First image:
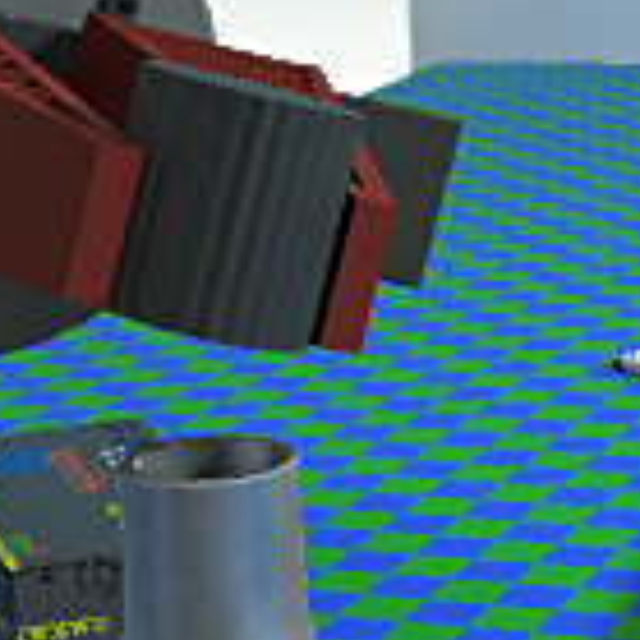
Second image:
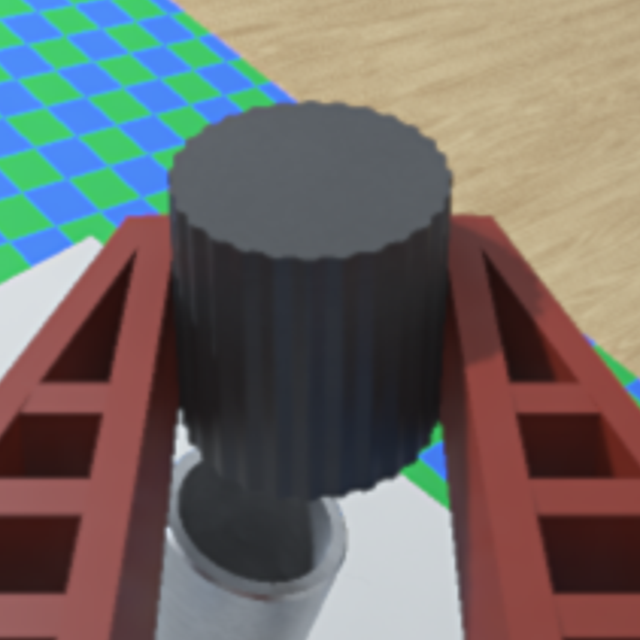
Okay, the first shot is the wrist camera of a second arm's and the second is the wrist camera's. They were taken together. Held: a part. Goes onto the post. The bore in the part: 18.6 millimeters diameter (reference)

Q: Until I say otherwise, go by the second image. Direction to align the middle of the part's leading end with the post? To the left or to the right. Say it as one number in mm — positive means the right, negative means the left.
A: -0.6
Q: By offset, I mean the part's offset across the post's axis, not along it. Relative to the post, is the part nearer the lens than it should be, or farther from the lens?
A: Farther
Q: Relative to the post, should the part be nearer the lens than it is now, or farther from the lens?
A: Nearer
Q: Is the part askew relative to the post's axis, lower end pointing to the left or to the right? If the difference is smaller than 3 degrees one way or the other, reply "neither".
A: Right
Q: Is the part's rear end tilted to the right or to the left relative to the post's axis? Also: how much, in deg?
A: Left, 17.3 degrees
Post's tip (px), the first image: [208, 458]
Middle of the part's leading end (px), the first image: [194, 322]
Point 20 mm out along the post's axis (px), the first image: [196, 259]
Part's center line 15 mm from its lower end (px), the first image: [232, 173]
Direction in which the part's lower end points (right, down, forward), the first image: [-0.25, 0.97, 0.05]
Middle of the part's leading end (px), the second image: [310, 402]
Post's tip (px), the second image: [255, 514]
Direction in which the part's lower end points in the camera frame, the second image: [0.00, 0.89, 0.46]
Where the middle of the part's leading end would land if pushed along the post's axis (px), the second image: [263, 512]
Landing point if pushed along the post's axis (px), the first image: [202, 460]
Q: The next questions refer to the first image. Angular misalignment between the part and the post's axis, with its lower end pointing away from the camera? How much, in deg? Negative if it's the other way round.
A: -4.5
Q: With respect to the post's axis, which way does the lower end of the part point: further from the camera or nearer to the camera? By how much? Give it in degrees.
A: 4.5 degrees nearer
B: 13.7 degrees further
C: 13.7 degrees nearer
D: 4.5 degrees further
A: A
